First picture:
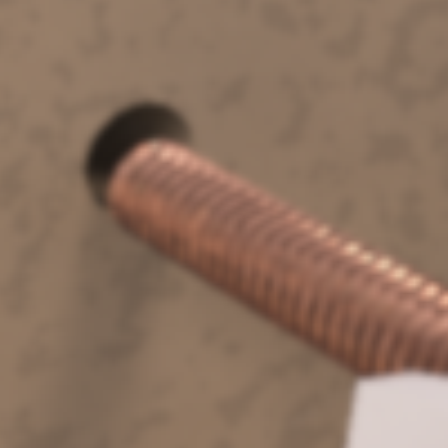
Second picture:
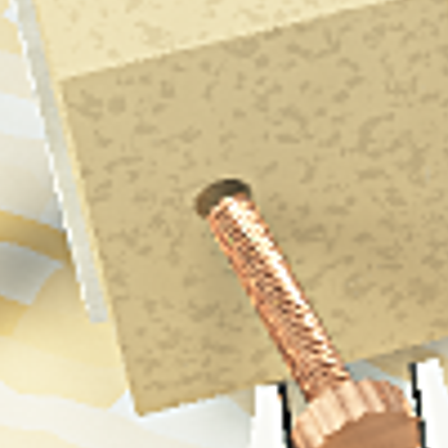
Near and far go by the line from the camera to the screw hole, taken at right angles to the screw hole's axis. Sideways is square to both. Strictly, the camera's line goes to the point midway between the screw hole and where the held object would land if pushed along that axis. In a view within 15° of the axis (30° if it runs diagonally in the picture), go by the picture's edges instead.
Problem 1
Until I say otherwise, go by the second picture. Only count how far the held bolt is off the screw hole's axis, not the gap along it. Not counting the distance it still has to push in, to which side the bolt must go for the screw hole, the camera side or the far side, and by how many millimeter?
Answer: To the camera side, 2 mm.
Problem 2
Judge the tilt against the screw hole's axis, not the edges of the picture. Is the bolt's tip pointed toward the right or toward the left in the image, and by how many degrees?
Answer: Toward the left, 9°
